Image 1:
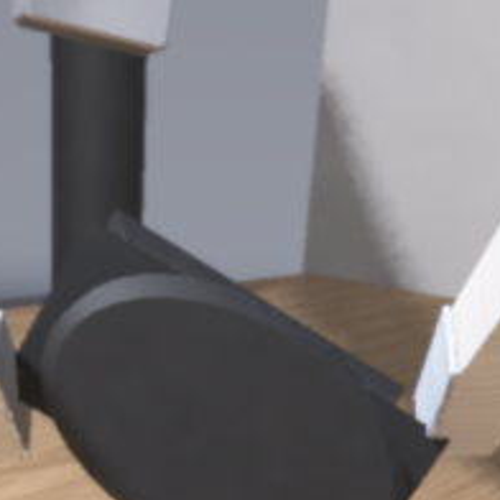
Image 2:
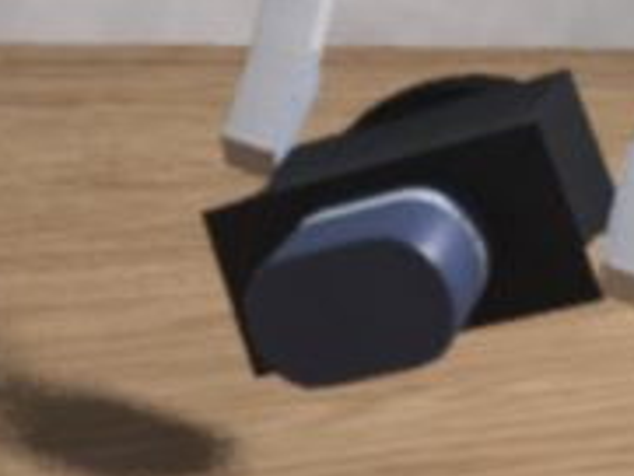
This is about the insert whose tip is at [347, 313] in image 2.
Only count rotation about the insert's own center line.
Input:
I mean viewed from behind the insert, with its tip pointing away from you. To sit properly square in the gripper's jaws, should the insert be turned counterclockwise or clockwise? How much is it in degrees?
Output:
counterclockwise, 32°
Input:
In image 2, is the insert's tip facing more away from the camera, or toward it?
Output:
toward
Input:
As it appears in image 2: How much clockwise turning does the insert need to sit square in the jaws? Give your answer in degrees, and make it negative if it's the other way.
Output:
+32
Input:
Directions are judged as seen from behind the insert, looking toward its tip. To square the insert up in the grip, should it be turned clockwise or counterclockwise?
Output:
counterclockwise
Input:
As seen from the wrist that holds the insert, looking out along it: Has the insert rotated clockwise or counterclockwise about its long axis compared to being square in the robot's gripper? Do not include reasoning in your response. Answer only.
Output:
clockwise
